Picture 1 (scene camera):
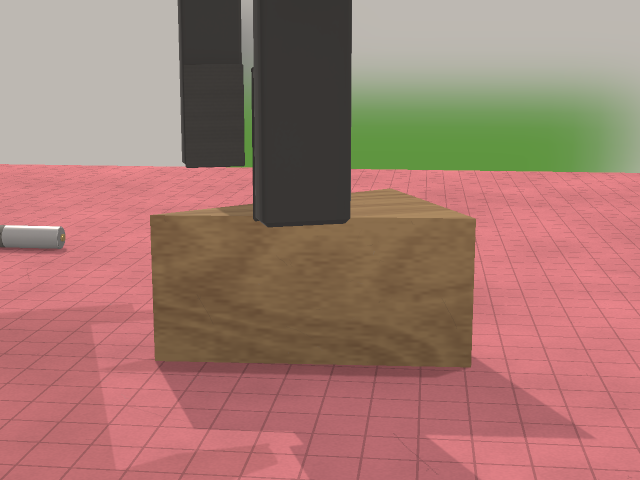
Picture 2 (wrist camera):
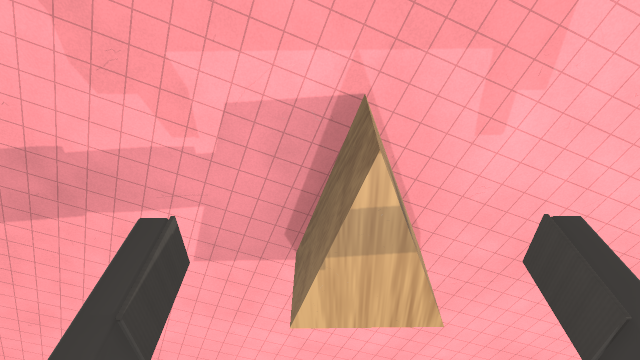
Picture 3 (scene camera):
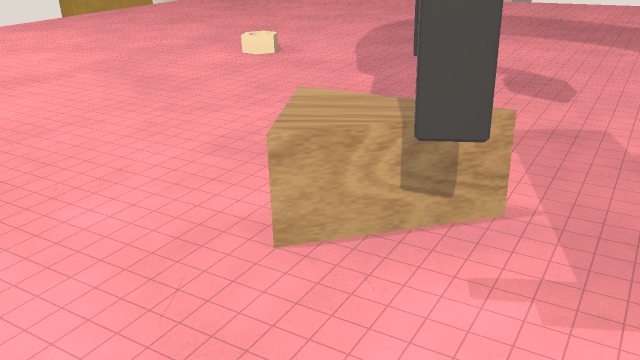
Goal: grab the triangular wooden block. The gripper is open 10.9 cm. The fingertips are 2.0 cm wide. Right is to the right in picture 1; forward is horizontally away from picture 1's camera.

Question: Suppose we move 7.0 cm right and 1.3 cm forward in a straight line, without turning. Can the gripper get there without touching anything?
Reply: Yes.
